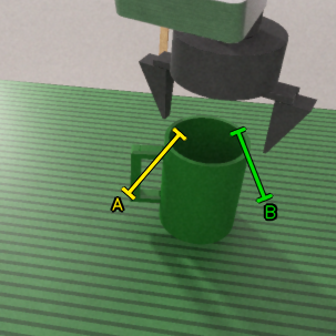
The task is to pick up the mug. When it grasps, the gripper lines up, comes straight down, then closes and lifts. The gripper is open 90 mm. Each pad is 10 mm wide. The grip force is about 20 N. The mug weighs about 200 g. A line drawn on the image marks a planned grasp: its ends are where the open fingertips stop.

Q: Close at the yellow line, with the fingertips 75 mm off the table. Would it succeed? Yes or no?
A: No
